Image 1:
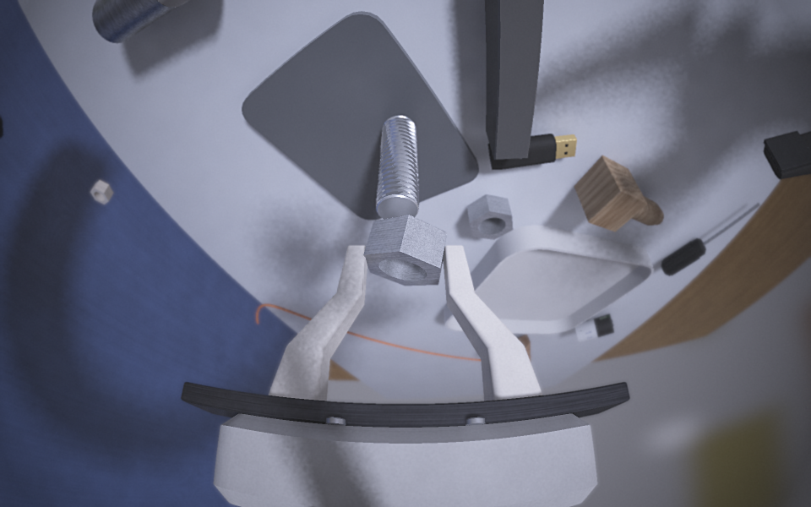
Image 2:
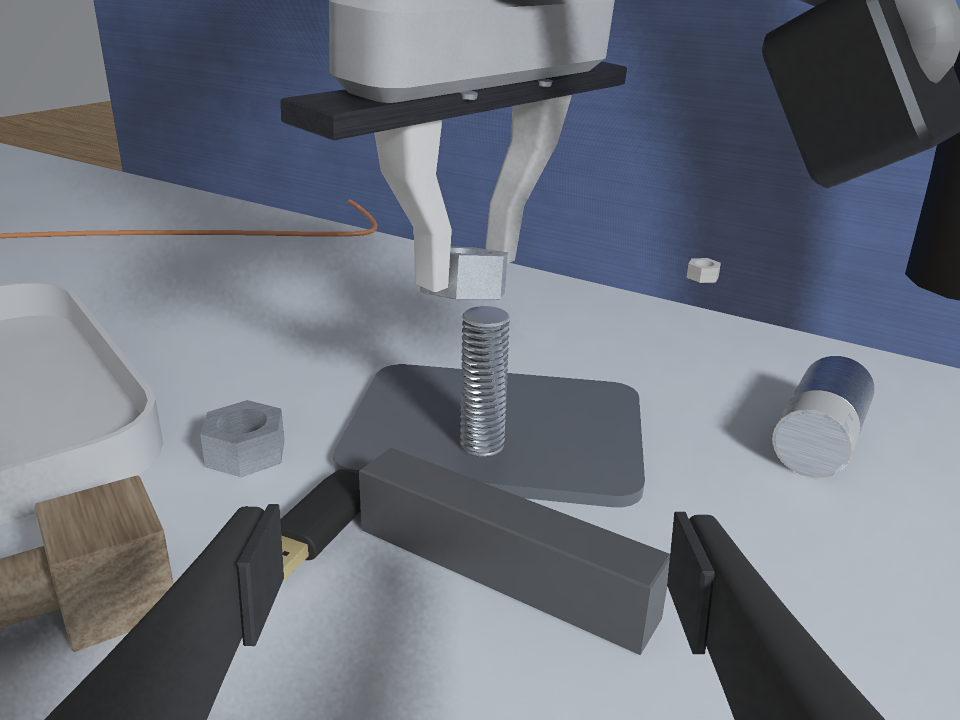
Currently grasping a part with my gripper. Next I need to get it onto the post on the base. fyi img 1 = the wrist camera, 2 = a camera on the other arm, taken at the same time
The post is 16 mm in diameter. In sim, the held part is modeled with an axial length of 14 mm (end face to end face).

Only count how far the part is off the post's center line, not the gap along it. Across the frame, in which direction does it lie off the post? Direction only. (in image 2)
left
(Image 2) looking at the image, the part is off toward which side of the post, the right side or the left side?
the left side
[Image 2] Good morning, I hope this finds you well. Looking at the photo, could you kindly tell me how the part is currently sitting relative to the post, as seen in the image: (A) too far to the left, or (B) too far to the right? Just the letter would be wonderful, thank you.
A
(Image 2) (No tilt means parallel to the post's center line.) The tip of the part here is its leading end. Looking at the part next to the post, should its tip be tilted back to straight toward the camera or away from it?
Its tip should be tilted back away from the camera.
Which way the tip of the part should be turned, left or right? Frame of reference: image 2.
It should be turned to the right.
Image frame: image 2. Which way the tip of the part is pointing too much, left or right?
It points too much to the left.
